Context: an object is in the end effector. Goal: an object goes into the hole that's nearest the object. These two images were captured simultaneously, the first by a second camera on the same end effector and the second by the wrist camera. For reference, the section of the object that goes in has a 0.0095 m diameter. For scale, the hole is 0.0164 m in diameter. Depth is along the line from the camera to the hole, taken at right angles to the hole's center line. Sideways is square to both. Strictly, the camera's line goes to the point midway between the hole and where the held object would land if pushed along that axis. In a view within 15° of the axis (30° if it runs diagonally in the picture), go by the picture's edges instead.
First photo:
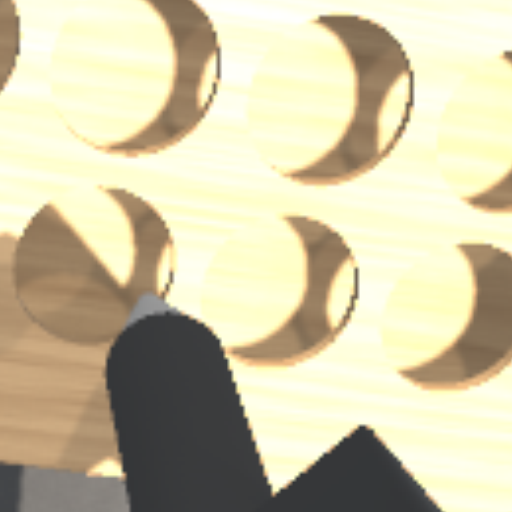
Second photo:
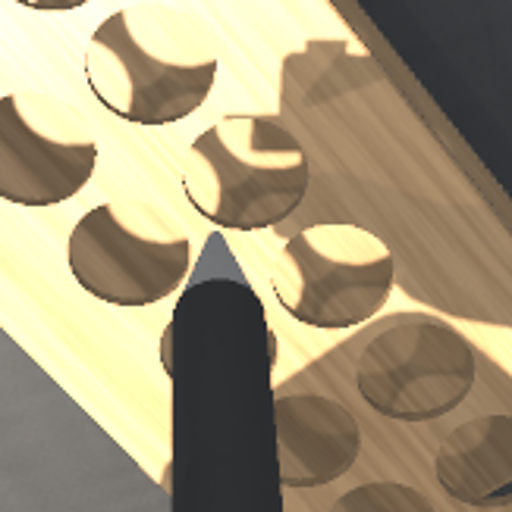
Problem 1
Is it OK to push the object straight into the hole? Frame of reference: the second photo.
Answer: Not yet. Tilt the object's rear end 2° to the left and 3° nearer to the camera, pivoting on its leading end. Move the object 0.004 m to the right. Then guide it straight in.
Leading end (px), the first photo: (147, 302)
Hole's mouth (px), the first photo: (94, 267)
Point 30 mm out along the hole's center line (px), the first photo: (141, 387)
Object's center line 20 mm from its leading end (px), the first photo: (170, 387)
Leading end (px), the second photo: (215, 237)
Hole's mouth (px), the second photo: (245, 175)
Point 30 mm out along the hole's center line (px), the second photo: (245, 297)
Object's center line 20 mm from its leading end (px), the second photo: (219, 337)
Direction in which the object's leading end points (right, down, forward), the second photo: [-0.04, -0.49, 0.87]
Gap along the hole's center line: 0.016 m
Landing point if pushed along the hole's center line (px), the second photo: (217, 175)
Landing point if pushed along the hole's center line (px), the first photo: (121, 242)
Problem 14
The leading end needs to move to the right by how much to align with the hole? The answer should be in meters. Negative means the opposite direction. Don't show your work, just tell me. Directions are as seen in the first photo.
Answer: -0.003
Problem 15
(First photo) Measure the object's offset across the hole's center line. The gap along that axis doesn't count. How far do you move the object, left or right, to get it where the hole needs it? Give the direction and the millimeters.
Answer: 3 mm left
